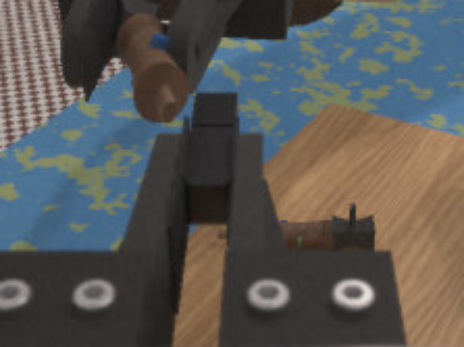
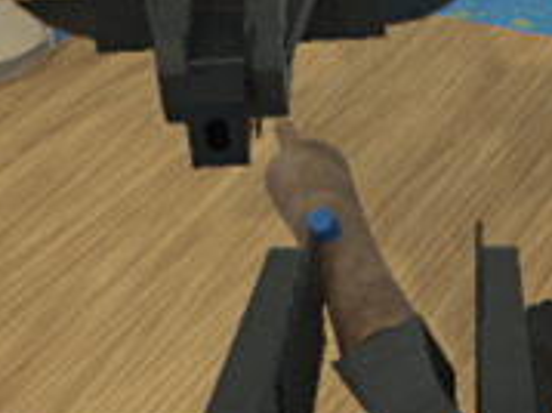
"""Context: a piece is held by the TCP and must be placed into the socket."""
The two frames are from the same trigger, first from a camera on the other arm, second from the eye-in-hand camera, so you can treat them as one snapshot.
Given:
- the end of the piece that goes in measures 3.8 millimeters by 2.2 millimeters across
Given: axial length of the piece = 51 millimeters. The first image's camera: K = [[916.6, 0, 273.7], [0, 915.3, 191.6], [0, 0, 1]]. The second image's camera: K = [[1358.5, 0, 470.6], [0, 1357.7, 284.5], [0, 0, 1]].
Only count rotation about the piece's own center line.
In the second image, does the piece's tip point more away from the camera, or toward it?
Away
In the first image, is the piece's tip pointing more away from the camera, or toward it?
Toward
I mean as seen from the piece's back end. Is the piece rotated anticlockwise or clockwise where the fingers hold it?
Anticlockwise
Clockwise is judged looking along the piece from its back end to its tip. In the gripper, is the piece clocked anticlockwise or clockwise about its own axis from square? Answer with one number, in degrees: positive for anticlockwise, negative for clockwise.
20
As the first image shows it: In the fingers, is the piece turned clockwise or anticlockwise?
Clockwise
